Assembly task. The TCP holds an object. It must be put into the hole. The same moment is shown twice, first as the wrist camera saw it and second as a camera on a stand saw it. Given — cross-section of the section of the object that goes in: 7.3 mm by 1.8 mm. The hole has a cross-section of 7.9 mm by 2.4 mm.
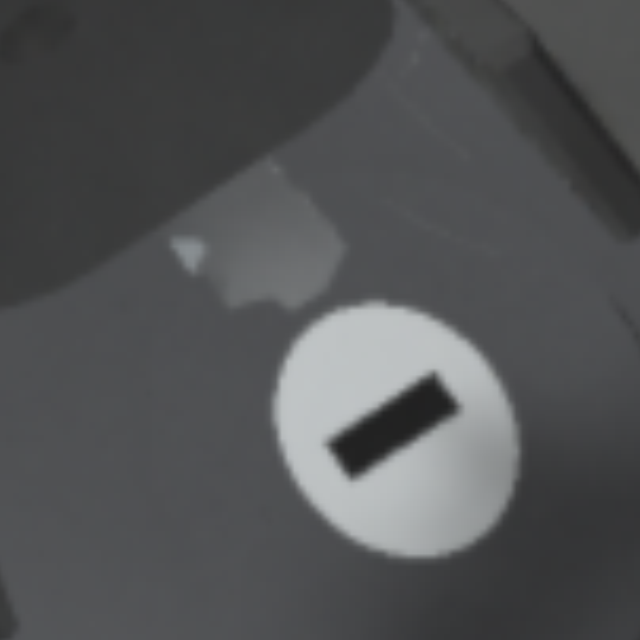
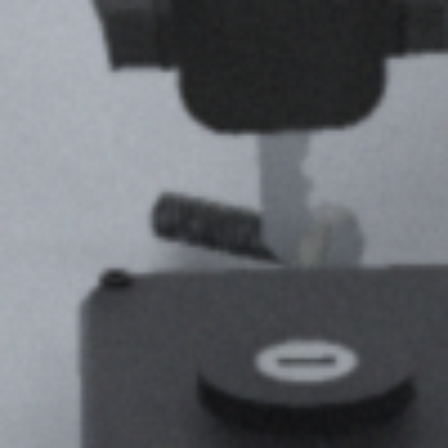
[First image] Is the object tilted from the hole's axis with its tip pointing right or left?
left

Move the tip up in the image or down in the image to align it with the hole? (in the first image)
down

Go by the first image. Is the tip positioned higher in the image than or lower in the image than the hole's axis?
higher
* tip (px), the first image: [297, 285]
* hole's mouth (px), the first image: [393, 426]
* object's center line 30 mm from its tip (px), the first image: [98, 86]
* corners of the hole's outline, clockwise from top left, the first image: [324, 442], [434, 369], [463, 410], [351, 483]
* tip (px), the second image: [291, 258]
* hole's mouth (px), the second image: [306, 361]
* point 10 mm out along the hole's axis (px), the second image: [305, 292]
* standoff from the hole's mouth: 15.8 mm
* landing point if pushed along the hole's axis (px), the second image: [293, 369]
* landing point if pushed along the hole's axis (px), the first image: [389, 367]

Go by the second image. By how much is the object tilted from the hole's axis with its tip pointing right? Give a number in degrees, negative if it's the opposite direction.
2

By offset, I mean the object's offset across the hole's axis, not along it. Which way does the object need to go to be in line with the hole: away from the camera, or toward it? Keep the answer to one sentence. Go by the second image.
It needs to go away from the camera.
